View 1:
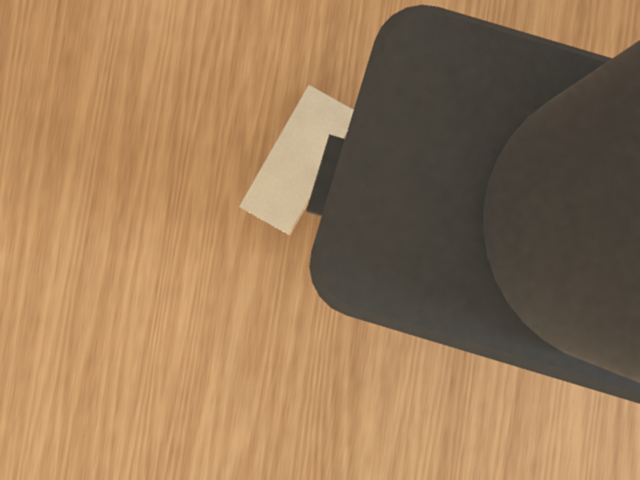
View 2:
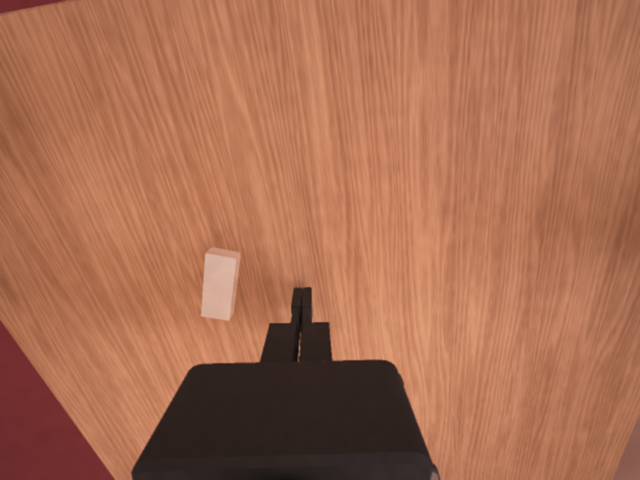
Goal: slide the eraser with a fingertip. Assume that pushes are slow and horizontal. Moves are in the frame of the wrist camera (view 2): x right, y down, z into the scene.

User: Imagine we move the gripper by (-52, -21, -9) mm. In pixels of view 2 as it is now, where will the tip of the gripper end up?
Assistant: (227, 272)

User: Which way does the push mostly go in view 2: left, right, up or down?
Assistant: left

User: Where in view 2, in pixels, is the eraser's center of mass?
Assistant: (220, 284)

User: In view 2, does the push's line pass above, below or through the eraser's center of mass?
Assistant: Above it

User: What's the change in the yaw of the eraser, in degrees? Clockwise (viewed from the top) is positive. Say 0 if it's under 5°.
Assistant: -16
